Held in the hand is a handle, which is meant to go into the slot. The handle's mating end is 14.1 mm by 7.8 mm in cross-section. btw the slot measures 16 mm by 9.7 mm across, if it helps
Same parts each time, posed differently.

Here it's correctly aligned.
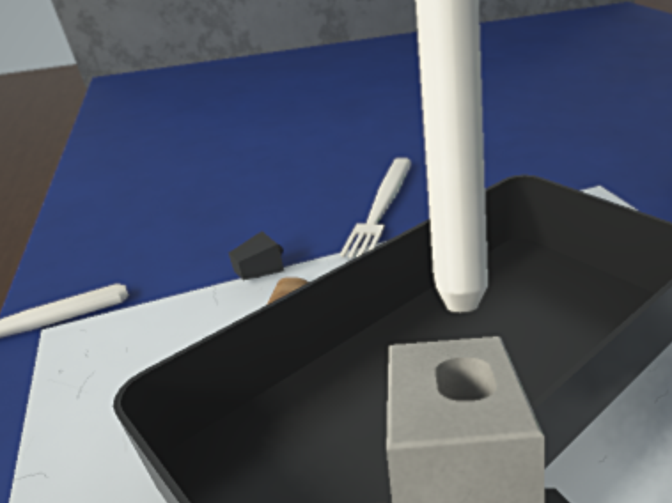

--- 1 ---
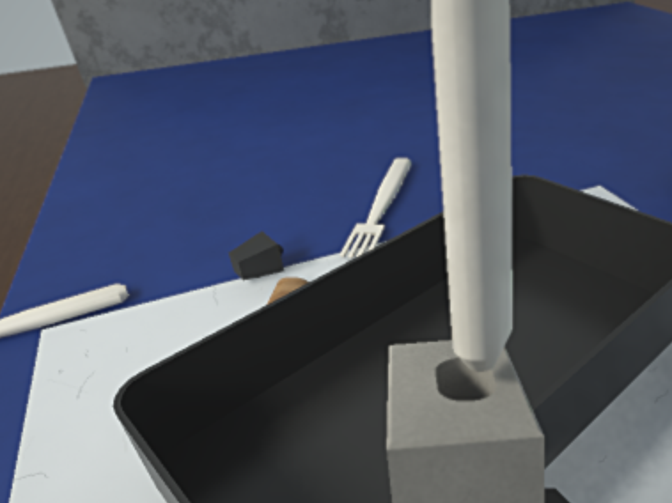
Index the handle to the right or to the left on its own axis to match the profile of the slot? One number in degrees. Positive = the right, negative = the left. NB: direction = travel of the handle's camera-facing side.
25

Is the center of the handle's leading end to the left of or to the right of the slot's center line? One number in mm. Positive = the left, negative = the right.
-3

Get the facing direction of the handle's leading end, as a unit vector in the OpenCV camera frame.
[0.08, 0.88, 0.47]

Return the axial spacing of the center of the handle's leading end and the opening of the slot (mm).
3 mm

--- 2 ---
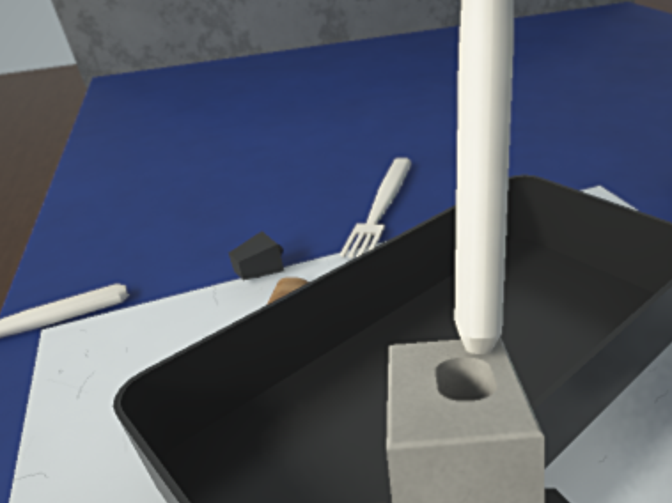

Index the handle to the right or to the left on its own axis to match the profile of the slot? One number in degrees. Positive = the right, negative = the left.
0

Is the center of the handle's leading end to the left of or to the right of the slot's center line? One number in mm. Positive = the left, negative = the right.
-2

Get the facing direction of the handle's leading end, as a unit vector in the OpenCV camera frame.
[0.00, 0.96, 0.28]

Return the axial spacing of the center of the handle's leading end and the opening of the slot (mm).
0 mm

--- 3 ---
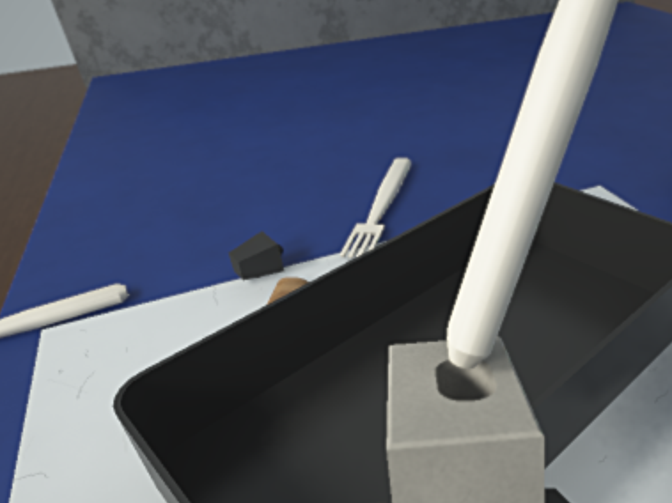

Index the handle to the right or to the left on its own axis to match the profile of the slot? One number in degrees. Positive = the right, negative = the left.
7

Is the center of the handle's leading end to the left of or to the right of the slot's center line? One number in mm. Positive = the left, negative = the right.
0

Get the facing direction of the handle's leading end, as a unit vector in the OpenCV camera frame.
[-0.28, 0.90, 0.33]

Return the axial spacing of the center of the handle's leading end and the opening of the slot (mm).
1 mm

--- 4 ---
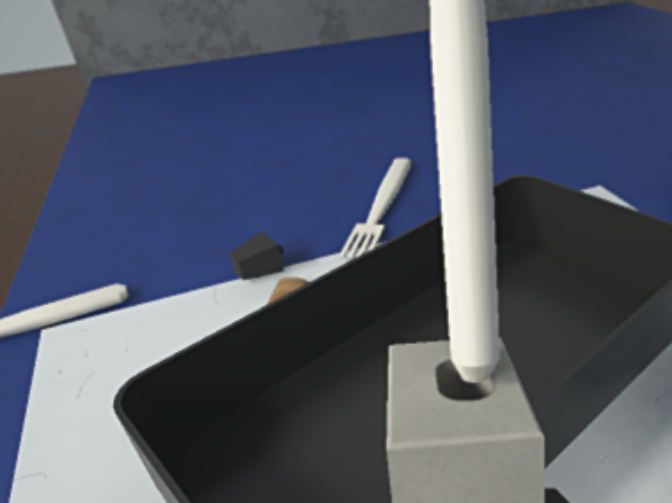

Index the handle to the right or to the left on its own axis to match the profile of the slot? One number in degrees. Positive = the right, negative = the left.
5

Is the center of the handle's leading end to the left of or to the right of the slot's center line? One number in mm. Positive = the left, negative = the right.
-2

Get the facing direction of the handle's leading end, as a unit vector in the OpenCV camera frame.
[0.07, 0.96, 0.29]

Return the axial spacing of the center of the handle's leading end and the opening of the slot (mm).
0 mm
